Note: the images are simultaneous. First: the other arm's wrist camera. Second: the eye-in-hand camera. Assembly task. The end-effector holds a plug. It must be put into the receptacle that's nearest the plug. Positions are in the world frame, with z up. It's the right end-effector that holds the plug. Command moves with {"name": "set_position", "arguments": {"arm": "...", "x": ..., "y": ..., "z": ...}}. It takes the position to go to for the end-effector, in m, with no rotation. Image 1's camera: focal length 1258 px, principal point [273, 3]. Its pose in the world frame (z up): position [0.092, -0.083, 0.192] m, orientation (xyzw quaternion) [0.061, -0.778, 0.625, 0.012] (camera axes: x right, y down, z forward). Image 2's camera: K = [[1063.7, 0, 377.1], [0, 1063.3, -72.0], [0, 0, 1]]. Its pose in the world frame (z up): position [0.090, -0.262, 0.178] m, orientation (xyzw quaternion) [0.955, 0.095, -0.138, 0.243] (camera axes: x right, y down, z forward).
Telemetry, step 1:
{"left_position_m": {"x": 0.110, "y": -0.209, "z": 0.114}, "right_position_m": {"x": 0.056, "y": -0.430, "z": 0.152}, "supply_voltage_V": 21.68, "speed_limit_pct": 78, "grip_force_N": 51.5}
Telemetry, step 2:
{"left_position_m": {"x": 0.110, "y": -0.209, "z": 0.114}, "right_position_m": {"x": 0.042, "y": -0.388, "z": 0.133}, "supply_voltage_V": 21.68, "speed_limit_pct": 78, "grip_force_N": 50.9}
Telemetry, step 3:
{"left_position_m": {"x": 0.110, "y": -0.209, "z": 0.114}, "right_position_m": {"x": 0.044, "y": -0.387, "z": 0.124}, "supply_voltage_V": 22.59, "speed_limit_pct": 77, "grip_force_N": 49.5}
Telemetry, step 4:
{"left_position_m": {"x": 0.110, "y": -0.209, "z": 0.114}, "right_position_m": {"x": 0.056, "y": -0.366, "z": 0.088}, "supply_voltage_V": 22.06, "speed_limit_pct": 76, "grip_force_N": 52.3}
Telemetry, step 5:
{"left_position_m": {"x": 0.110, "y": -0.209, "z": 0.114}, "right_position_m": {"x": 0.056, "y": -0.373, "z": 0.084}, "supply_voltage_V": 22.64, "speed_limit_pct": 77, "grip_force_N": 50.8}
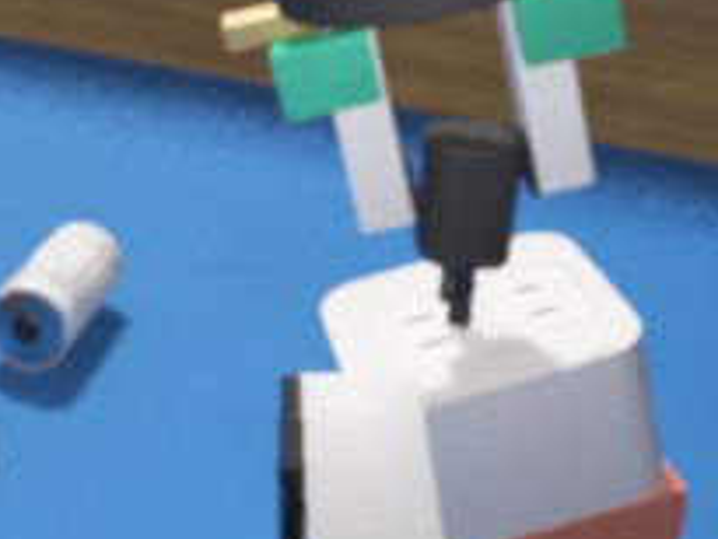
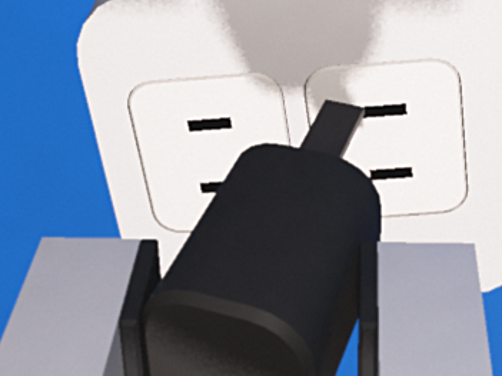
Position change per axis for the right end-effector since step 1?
{"x": 0.000, "y": 0.057, "z": -0.068}
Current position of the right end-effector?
{"x": 0.056, "y": -0.373, "z": 0.084}
